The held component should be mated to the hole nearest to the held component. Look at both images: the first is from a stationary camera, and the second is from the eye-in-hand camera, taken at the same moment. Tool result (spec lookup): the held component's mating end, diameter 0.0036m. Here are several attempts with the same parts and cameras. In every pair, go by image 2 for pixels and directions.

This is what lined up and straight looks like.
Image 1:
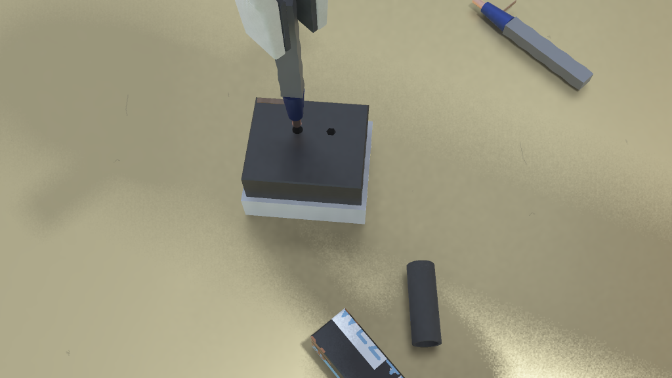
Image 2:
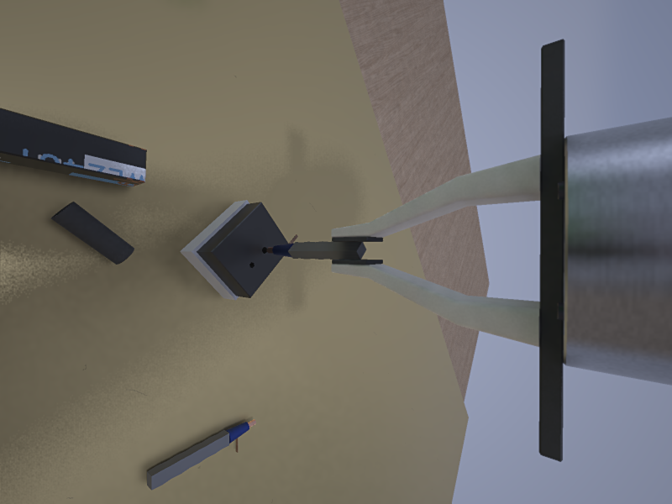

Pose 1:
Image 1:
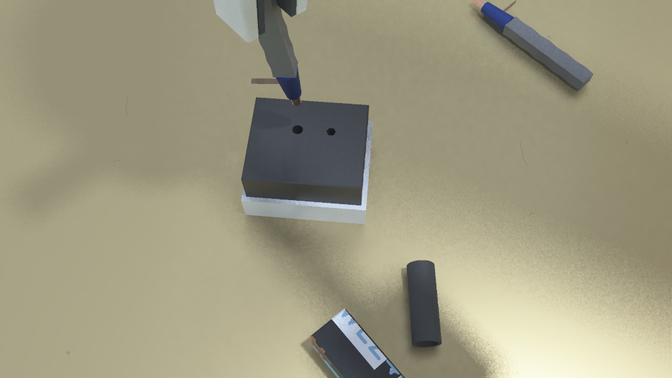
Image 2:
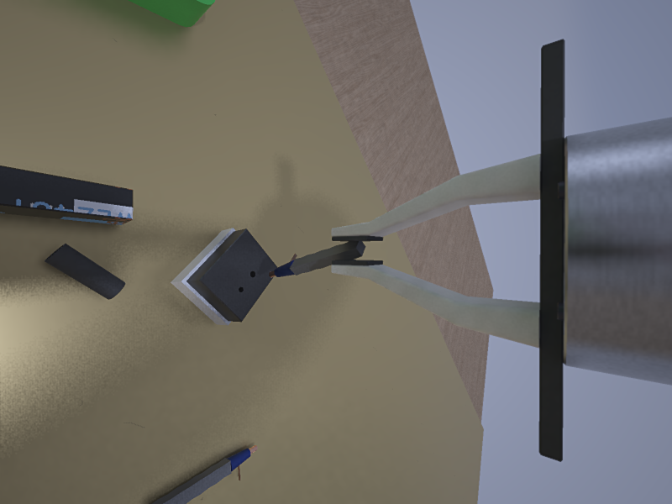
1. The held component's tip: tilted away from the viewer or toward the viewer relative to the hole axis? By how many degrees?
0°
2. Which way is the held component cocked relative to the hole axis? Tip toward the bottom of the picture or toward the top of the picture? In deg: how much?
down, 8°
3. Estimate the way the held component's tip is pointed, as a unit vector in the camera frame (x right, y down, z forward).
[-0.77, 0.24, 0.59]
